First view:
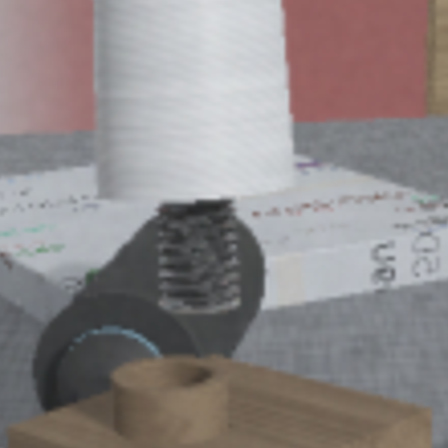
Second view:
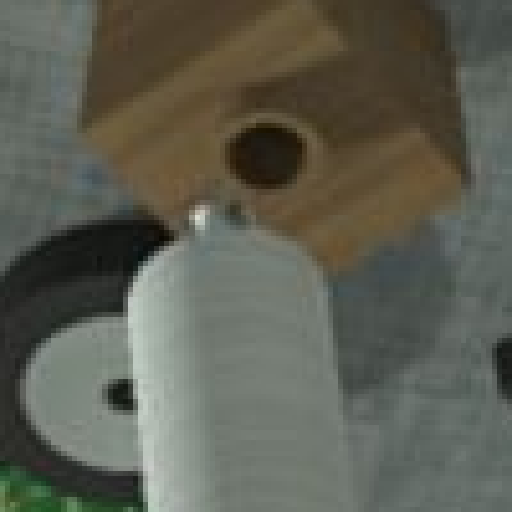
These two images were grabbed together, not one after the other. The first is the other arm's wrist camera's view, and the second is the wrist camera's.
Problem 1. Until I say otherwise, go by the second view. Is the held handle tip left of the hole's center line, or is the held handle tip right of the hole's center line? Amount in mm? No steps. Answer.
left, 6.1 mm
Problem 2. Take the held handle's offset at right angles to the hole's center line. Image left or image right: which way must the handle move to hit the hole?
Image right
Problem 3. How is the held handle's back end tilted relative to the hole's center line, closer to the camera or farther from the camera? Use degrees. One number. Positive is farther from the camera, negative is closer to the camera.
0
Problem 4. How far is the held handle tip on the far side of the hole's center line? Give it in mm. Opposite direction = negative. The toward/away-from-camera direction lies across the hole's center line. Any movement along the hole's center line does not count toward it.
3.3
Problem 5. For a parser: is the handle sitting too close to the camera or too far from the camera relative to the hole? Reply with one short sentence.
It is too far from the camera.
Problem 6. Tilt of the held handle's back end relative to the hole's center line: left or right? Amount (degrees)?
right, 6°
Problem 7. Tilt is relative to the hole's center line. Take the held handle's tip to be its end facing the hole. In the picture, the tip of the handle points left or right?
left
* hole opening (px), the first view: (169, 373)
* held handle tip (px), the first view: (201, 307)
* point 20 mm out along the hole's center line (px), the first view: (164, 218)
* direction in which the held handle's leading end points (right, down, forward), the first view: [0.08, 0.97, 0.22]
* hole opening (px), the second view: (268, 158)
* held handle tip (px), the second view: (218, 228)
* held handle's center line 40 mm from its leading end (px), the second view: (247, 473)
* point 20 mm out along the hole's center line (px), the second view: (268, 261)
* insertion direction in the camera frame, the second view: [0.01, -0.46, 0.89]
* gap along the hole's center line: 10.2 mm
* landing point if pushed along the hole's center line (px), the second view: (220, 177)
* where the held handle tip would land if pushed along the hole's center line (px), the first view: (203, 386)
